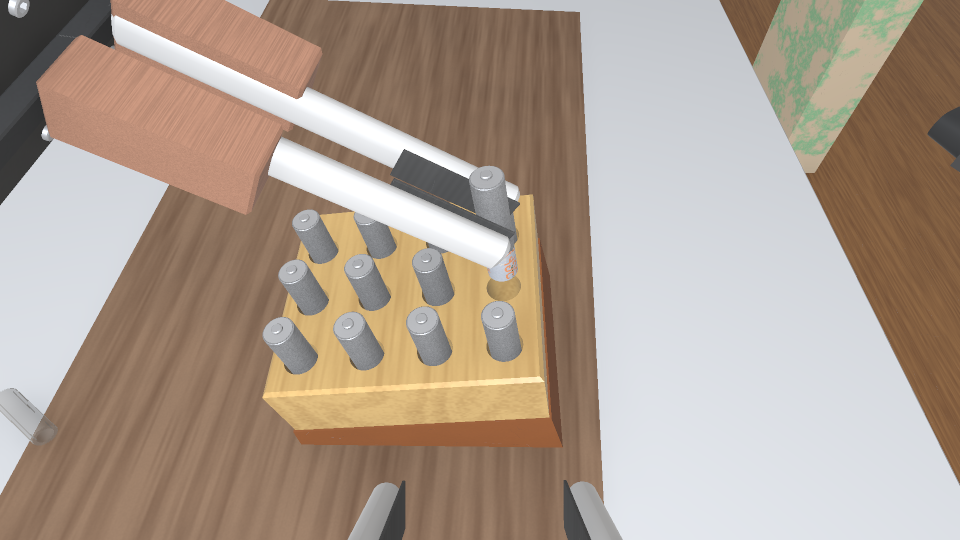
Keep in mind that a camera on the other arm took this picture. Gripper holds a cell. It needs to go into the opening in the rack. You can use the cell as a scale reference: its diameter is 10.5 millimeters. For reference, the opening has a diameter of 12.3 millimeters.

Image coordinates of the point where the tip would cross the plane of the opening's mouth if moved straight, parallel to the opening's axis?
[505, 280]

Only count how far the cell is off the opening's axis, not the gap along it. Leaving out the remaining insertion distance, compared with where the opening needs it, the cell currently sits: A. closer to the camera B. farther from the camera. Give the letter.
B

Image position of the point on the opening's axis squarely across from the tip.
[501, 276]

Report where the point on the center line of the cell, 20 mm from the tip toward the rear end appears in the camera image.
[496, 231]

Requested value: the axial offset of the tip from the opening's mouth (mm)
6.4

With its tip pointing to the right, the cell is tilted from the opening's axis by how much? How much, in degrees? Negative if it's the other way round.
-1

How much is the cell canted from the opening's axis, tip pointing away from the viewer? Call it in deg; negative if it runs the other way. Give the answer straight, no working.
-2

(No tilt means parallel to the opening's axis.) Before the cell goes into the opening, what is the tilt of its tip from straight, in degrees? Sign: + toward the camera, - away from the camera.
+2°

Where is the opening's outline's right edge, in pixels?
[520, 283]

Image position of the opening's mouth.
[503, 286]

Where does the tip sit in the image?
[502, 270]

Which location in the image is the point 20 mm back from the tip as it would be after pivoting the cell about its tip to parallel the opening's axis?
[495, 233]
